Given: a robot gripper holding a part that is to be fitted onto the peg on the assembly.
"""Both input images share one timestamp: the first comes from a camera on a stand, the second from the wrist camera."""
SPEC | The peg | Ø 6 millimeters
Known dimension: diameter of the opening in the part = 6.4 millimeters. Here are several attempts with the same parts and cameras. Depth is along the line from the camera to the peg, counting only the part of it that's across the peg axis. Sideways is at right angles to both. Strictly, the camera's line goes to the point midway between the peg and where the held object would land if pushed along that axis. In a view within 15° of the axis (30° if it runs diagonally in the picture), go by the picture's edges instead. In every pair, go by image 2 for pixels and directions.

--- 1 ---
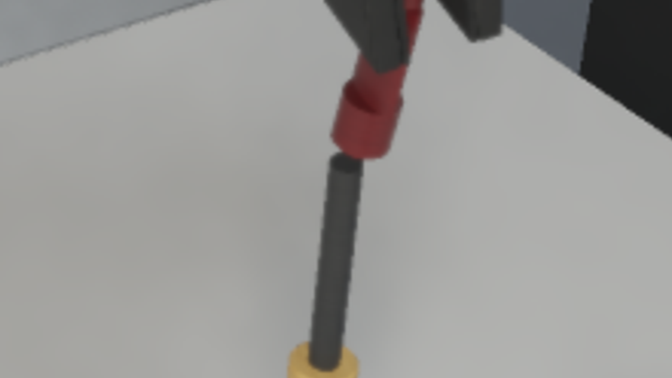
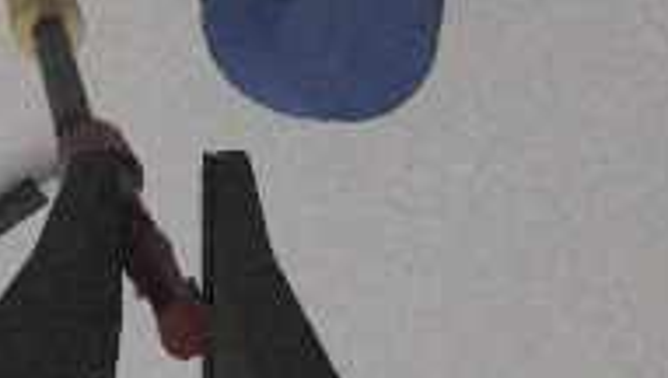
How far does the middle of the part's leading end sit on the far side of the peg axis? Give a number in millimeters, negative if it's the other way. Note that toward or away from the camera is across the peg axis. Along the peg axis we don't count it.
+2
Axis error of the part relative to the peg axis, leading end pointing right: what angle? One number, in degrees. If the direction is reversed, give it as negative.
-6
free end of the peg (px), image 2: (76, 131)
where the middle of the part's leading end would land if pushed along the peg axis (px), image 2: (86, 138)
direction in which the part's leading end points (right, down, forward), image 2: [-0.30, -0.32, 0.90]
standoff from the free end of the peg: 5 mm

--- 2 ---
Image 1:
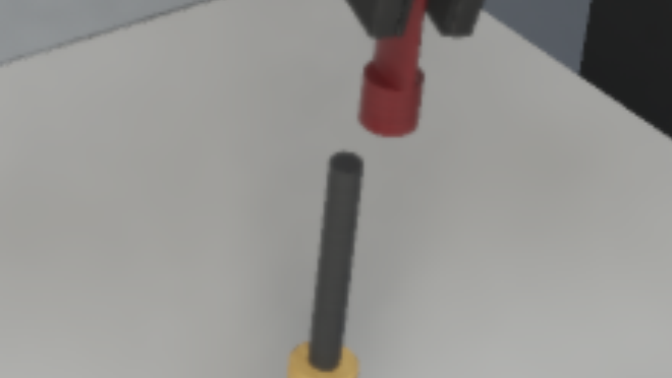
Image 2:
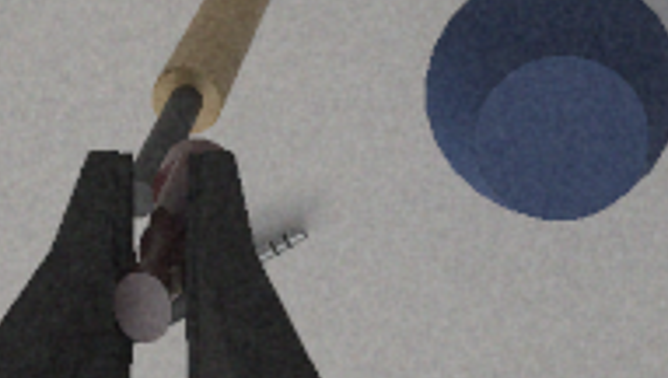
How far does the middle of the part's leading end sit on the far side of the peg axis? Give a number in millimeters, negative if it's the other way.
-9
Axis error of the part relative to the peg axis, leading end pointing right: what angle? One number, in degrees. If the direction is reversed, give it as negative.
0
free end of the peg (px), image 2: (136, 199)
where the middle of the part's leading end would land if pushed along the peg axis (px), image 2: (201, 165)
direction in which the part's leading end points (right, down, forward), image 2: [0.12, -0.20, 0.97]
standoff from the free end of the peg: 3 mm

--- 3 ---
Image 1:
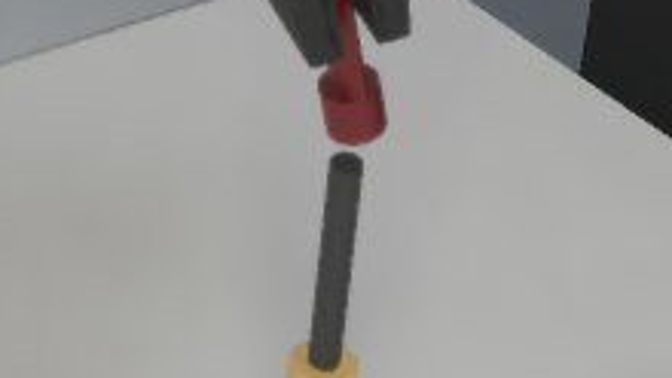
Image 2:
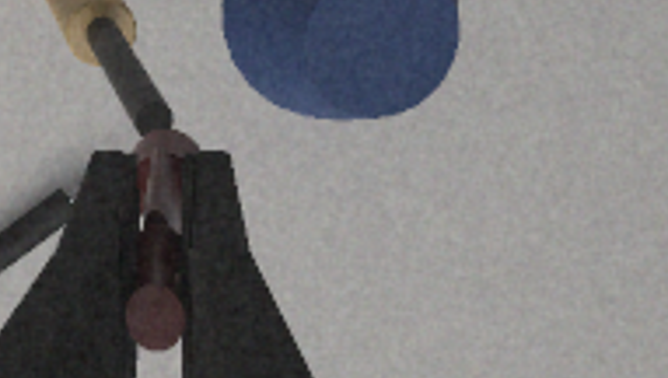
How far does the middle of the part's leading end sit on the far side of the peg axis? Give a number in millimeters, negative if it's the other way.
+2
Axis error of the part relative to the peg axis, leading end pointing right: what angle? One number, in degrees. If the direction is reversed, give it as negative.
+12
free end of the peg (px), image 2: (154, 121)
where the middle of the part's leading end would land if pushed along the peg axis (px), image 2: (153, 138)
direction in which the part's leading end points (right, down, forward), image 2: [0.00, -0.26, 0.97]
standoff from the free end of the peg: 10 mm

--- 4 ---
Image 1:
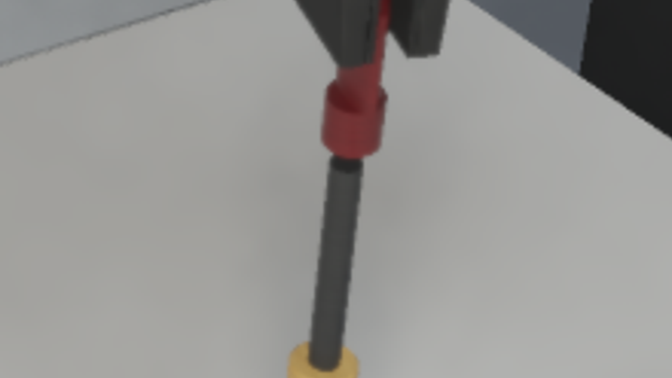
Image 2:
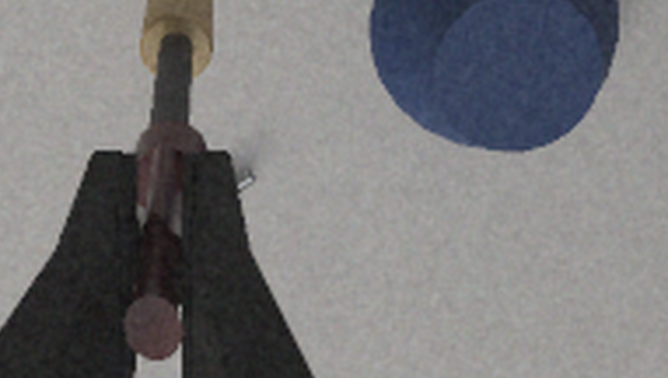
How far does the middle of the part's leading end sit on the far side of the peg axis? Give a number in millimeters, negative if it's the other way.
-1
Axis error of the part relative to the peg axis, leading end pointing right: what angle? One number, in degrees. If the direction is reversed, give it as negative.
0
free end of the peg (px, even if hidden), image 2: (167, 149)
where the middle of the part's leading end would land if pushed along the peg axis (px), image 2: (172, 142)
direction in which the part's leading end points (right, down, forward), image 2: [0.02, -0.32, 0.95]
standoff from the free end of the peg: 4 mm
